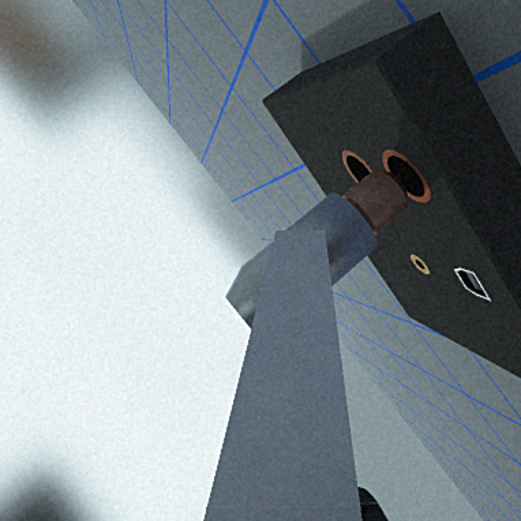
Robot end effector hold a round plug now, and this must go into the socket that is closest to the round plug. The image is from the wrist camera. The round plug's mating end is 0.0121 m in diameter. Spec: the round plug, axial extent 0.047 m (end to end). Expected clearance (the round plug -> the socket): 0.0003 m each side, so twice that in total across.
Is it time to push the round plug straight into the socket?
Yes. It's lined up and straight, so guide it straight in.
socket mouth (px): (405, 176)
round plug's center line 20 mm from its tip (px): (333, 236)
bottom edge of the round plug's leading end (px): (406, 198)
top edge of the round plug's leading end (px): (383, 171)
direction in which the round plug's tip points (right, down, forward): [0.75, -0.61, 0.27]
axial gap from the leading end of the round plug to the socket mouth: 3.6 mm
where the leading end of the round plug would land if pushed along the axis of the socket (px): (405, 176)
